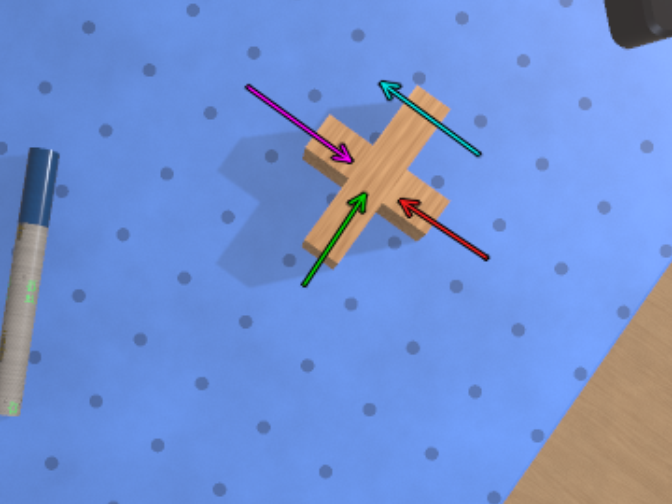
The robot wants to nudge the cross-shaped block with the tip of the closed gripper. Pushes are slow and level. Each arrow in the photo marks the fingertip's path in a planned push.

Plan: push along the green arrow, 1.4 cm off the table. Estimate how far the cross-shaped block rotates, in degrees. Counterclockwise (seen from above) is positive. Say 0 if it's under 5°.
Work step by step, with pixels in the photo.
The push goes from [304, 284] to [364, 194].
In the photo, it goes mostly up.
The center of mass is at [374, 179].
The push's line passes through the center of mass.
Pushing up, through the center of mass, slides it with almost no turn.
Answer: 0
